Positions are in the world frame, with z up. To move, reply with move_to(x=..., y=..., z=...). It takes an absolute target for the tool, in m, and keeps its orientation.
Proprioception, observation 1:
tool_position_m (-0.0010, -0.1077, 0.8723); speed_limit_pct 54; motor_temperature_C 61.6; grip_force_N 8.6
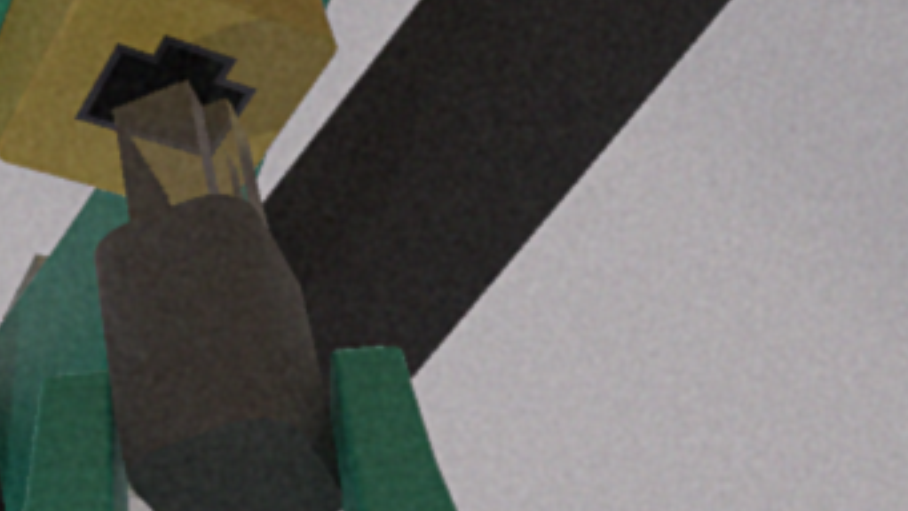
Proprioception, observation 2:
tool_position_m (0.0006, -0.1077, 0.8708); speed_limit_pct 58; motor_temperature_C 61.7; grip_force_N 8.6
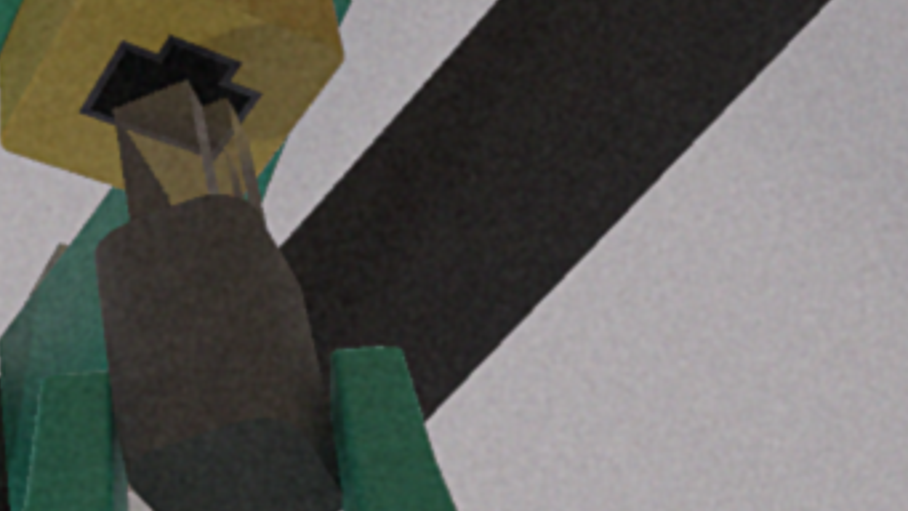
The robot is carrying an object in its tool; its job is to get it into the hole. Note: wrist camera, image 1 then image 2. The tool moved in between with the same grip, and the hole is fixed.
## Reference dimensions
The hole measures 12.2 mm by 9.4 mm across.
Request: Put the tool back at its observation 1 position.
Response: move_to(x=-0.0010, y=-0.1077, z=0.8723)

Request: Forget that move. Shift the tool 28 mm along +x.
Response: move_to(x=0.0286, y=-0.1077, z=0.8708)
